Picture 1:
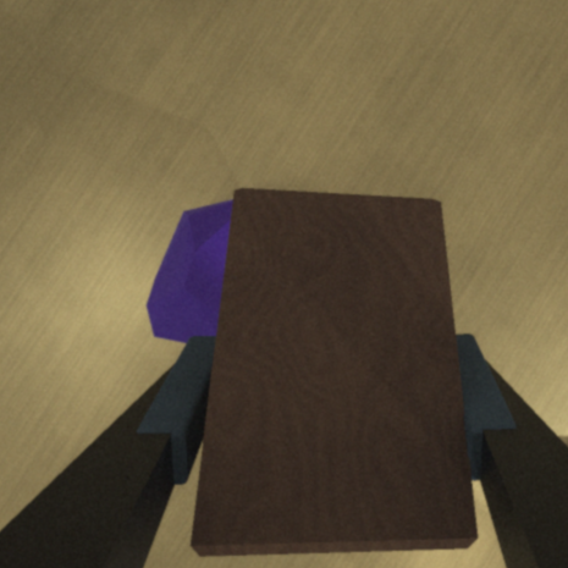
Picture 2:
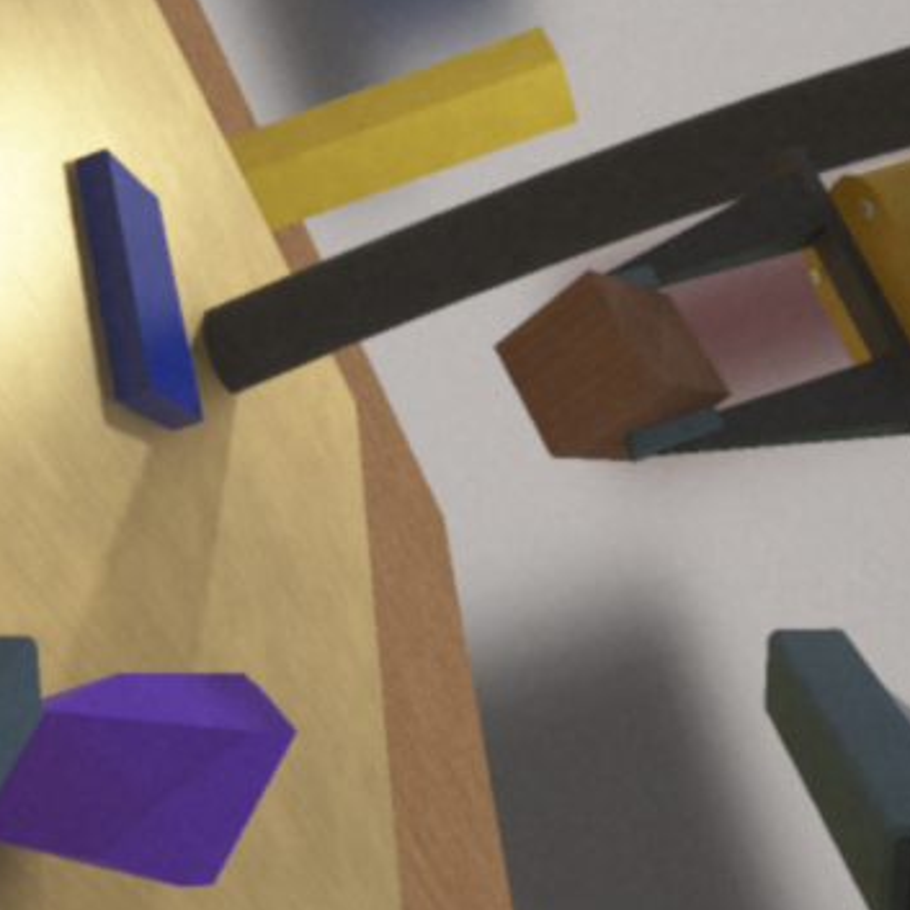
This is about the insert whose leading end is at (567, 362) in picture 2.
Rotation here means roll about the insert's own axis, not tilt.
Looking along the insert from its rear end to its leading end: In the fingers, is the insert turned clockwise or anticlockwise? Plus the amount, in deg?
7.5 degrees clockwise
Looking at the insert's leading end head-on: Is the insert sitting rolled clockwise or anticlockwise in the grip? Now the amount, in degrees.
7.5 degrees anticlockwise
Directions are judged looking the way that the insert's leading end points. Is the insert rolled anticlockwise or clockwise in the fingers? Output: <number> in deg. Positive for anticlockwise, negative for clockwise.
-7.5
